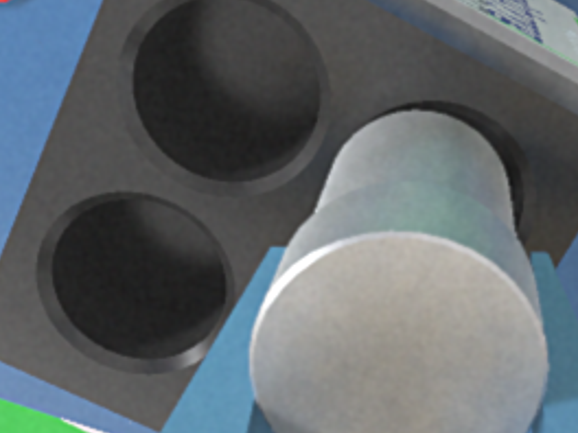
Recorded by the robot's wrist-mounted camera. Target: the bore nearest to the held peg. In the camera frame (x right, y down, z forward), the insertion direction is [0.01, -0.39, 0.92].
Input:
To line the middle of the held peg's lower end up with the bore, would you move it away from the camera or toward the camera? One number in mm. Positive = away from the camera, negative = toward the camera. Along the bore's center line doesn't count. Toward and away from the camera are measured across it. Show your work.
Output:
Tip at (418, 196), bore at (433, 202)
Gap along the axis ≈ 2.6 mm
Pushed straight in, it lands at (419, 191)
Its miss has a component of 9.4 px toward the camera
Scale that way ≈ 5.64 px/mm
Offset = 9.4 / 5.64 = 1.7 mm
So: 1.7
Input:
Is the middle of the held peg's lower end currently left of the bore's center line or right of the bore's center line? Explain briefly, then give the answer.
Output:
Tip at (418, 196), bore at (433, 202)
Gap along the axis ≈ 2.6 mm
Pushed straight in, it lands at (419, 191)
Its miss has a component of 14.8 px left
Scale that way ≈ 5.93 px/mm
Offset = 14.8 / 5.93 = 2.5 mm
So: Left
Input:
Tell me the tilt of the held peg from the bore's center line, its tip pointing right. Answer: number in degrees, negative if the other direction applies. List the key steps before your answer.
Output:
Tip at (418, 196)
50 mm back along its center line: (403, 325)
If it were straight, that would be at (403, 325)
The difference has a component of 0.0 px right
At about 8.2 px/mm, that's 0.0 / 8.2 = 0.0 mm
Its back end leans asin(0.0 / 50) = 0° that way
So: 0
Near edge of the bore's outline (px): (441, 113)
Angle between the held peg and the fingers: 22°
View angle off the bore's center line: 19°
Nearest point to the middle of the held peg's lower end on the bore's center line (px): (432, 207)
